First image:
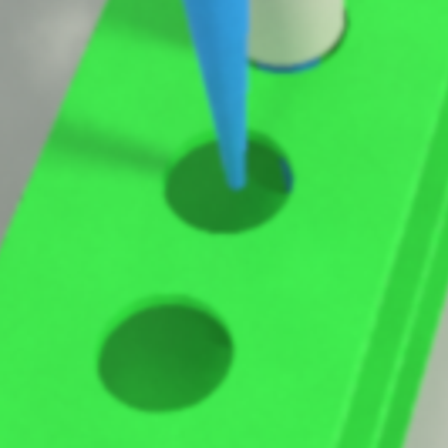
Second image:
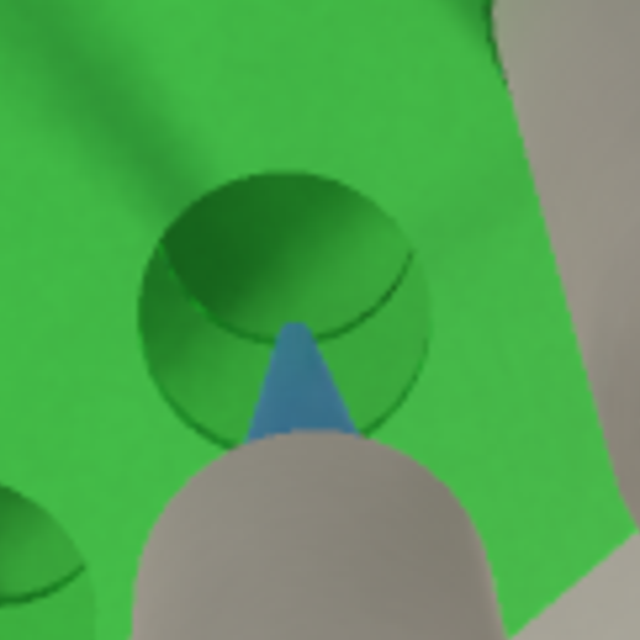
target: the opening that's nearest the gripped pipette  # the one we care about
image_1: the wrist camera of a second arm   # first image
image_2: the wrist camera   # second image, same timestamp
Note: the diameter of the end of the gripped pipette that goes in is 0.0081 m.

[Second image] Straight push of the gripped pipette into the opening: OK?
Yes. It's lined up and straight, so slide it straight in.
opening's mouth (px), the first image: (228, 179)
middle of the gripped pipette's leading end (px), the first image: (236, 182)
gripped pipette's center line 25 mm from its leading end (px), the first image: (219, 29)
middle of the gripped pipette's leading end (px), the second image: (294, 338)
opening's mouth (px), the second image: (284, 318)
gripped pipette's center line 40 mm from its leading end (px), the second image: (312, 581)
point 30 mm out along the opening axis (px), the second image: (279, 492)
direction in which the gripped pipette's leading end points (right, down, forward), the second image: [-0.02, -0.38, 0.93]
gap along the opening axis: 0.2 mm
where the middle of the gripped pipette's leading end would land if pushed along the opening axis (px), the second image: (294, 337)
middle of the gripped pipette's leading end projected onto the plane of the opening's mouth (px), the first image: (236, 183)

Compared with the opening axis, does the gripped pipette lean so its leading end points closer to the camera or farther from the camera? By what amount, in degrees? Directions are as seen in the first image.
closer, 1°

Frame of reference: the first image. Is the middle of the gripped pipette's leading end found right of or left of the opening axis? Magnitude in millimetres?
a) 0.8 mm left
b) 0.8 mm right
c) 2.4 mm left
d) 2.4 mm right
b

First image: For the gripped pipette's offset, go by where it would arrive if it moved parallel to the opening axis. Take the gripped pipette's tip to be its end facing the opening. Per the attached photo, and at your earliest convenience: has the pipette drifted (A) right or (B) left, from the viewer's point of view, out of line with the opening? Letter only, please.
A
